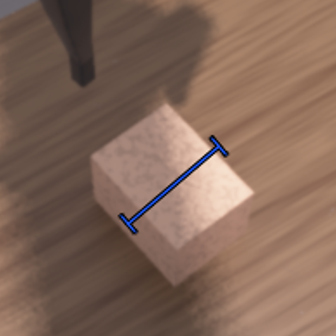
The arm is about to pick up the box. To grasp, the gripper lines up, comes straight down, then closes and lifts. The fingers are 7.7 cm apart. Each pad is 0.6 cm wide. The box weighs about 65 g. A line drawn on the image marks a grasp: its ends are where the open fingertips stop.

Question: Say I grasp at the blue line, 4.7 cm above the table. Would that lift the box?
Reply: Yes.
